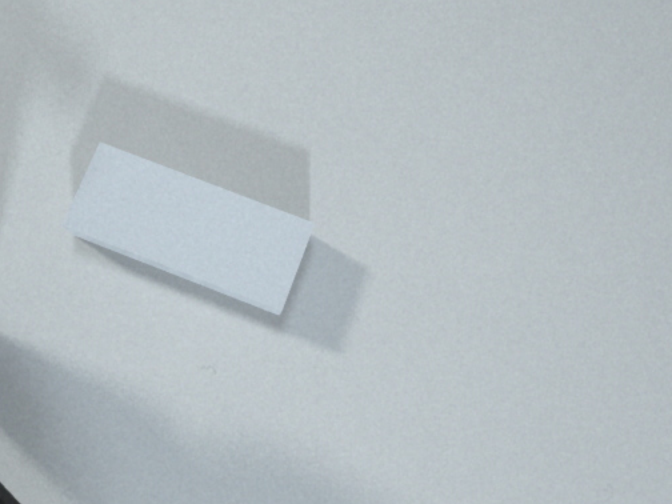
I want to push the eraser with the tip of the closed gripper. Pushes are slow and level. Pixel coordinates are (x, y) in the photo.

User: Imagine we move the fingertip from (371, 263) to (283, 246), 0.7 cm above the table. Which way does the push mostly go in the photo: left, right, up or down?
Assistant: left

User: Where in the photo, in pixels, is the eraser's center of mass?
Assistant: (190, 229)

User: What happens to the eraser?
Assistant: It slides along with almost no turn.
